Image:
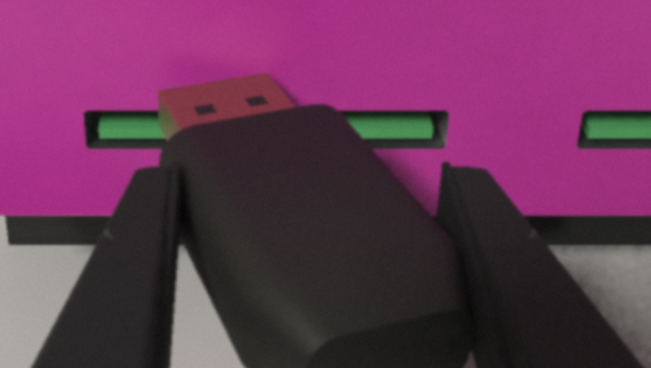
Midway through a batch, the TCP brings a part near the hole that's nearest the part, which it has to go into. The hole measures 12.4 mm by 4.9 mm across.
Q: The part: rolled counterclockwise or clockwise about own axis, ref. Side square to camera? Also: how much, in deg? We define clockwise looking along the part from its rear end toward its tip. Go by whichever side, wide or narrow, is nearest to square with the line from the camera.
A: 28 degrees clockwise

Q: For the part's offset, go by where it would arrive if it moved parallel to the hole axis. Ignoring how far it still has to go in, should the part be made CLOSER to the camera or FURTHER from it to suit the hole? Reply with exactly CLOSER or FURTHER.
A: FURTHER

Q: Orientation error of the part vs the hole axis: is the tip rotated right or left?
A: Left

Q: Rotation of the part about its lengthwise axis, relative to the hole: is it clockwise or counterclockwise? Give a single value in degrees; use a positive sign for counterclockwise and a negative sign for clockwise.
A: 0

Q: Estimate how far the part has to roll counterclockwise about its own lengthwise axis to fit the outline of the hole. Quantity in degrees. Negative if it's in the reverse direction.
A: 0

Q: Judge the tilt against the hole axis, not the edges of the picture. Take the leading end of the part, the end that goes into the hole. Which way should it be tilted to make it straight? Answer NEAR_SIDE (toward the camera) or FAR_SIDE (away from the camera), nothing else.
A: NEAR_SIDE

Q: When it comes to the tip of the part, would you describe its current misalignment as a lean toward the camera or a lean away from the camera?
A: Away

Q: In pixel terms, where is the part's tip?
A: (213, 99)

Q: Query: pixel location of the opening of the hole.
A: (142, 130)

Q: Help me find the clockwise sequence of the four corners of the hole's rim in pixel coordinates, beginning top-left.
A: (83, 110), (199, 110), (200, 149), (86, 149)

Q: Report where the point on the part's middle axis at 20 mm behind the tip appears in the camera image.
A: (283, 202)

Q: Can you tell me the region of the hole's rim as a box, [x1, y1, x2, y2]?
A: [83, 110, 200, 149]

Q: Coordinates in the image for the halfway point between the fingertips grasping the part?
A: (309, 190)

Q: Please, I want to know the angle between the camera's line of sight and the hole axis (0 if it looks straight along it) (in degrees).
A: 33

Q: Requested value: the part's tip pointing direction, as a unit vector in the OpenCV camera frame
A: [-0.32, -0.40, 0.86]

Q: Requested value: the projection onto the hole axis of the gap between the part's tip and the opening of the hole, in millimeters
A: 2

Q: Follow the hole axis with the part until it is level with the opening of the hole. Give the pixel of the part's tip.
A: (214, 89)

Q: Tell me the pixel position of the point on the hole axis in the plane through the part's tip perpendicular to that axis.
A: (140, 140)

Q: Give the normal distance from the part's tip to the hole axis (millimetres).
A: 9
